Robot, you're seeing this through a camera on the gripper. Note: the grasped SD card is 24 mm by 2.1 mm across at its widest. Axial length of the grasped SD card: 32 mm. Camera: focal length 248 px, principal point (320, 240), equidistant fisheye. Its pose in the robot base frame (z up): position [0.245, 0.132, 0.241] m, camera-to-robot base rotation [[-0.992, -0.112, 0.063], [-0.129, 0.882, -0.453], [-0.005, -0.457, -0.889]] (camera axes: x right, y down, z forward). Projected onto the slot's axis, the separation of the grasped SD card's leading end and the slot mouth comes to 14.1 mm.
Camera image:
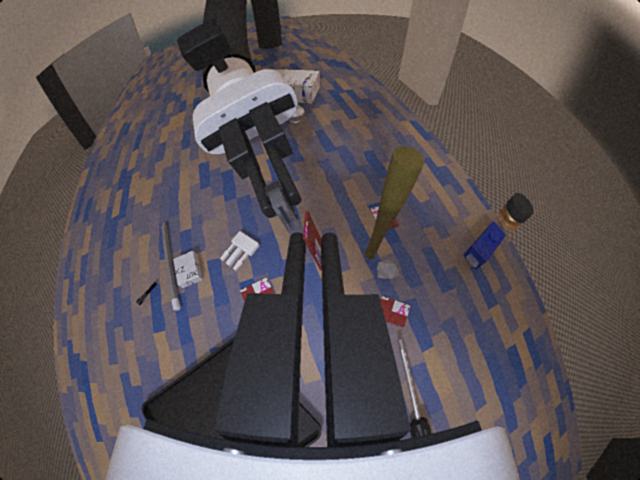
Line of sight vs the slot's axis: 40 degrees
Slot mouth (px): (287, 219)
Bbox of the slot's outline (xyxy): [277, 205, 295, 231]
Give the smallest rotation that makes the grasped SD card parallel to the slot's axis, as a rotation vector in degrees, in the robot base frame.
[-10, -10, 15]
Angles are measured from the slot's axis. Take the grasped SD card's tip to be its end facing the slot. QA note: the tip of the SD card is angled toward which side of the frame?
Right
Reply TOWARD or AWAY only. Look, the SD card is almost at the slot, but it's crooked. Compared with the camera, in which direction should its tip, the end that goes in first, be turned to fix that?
TOWARD
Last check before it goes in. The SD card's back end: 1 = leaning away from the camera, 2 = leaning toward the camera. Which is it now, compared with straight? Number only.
2
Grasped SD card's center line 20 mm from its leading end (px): (313, 243)
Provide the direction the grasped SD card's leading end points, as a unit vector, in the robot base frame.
[0.13, -0.85, -0.50]
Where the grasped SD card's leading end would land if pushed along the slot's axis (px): (307, 213)
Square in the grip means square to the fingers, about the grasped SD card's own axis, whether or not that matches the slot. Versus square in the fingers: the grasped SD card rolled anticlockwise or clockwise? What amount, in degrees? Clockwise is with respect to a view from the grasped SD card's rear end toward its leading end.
23 degrees anticlockwise
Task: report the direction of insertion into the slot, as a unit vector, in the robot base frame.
[0.43, -0.85, -0.30]
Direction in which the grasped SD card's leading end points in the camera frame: [-0.02, -0.54, 0.84]
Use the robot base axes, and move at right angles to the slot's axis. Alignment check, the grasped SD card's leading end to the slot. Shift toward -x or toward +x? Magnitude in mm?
13 mm +x
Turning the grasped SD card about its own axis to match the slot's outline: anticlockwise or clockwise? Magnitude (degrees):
0 degrees
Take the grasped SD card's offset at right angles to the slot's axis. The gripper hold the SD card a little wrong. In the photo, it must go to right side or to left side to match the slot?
Left side
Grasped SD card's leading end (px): (313, 226)
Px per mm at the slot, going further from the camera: 1.1
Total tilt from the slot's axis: 21 degrees
